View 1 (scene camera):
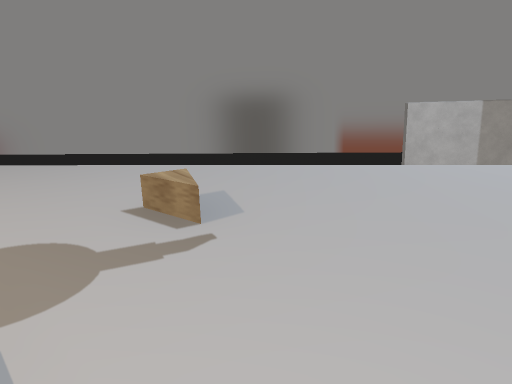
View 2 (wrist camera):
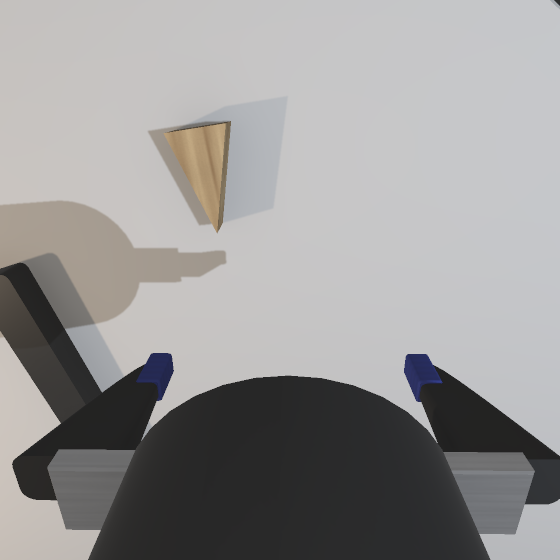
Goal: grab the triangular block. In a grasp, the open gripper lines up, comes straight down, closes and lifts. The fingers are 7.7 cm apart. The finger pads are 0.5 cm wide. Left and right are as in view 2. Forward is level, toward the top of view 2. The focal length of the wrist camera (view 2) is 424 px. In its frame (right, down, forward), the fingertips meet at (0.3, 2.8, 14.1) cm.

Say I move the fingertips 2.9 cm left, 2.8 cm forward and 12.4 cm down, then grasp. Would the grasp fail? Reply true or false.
false

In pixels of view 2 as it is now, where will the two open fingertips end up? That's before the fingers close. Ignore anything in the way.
(171, 198) and (305, 197)

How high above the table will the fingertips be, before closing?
1.0 cm
